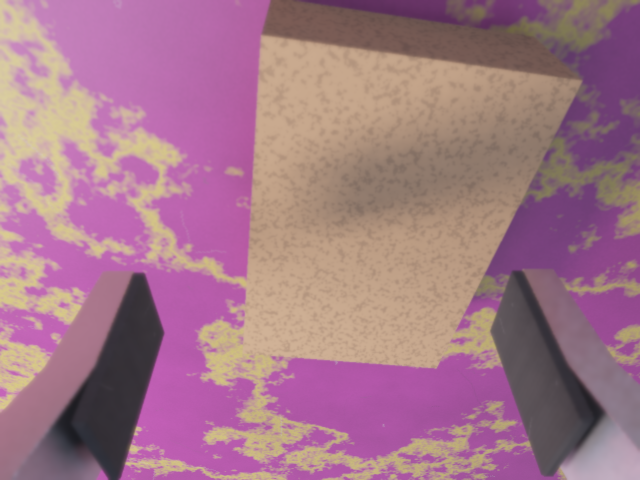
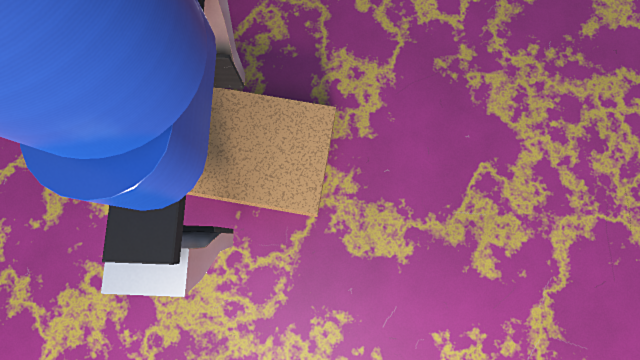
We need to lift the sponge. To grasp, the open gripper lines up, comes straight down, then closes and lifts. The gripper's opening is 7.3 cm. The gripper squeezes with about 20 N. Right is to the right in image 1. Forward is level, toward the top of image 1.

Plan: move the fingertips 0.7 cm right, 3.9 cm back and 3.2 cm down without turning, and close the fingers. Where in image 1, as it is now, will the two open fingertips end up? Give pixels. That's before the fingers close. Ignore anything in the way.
(230, 310) and (460, 309)

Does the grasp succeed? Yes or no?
Yes
